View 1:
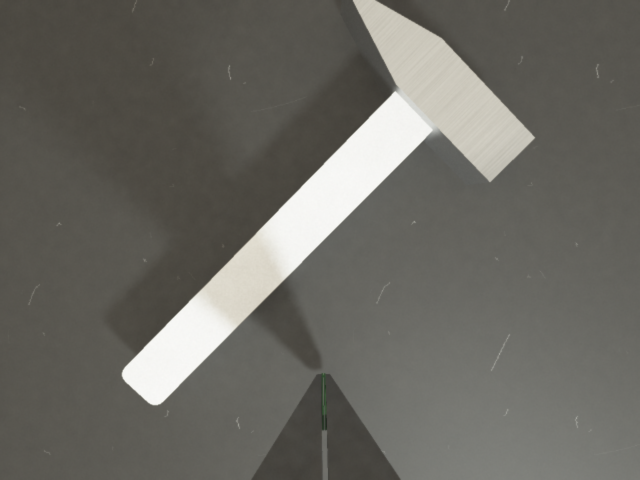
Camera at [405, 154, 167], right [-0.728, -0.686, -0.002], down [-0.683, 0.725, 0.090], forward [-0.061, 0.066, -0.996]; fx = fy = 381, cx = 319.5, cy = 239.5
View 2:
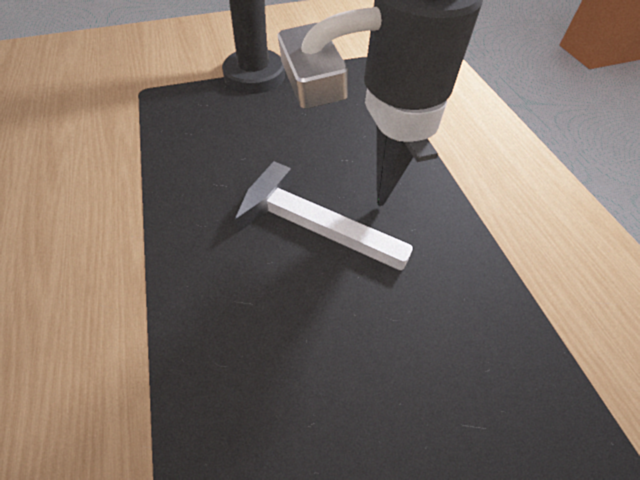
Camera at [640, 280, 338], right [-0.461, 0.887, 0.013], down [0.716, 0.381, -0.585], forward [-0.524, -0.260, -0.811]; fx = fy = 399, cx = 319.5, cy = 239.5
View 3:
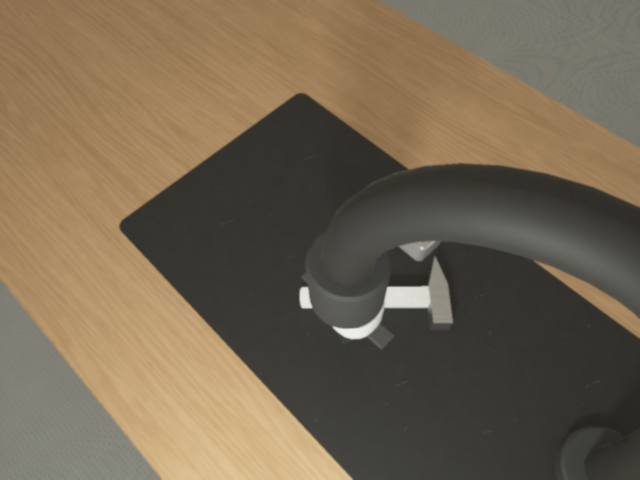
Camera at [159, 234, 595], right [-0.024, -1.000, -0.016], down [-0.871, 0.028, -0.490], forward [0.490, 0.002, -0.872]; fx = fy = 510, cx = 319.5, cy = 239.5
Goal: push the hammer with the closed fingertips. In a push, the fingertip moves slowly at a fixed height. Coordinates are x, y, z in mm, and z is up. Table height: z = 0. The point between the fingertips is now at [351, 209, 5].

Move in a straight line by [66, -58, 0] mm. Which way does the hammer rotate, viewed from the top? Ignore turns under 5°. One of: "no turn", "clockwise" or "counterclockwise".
clockwise
